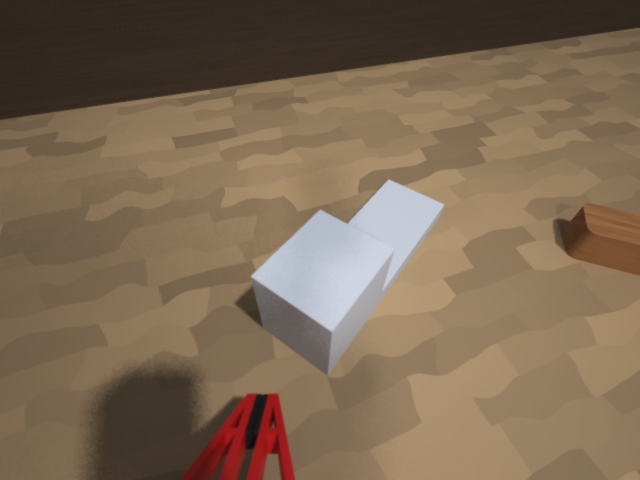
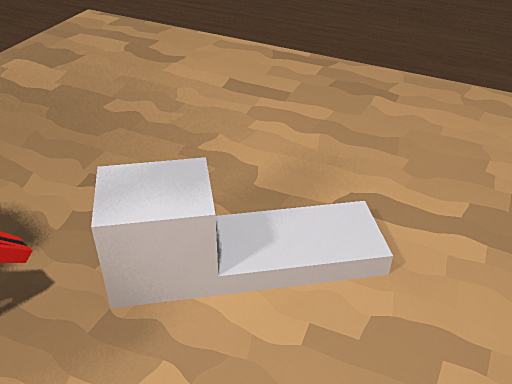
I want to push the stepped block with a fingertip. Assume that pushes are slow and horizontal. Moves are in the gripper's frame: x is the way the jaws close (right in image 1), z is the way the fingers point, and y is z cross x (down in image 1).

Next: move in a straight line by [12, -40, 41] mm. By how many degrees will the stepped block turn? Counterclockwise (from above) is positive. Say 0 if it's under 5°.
-10

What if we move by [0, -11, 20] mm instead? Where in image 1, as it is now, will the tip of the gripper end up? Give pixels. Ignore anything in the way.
[269, 351]

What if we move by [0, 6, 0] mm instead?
[262, 415]

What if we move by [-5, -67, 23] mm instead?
[257, 221]

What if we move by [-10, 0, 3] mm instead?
[238, 397]
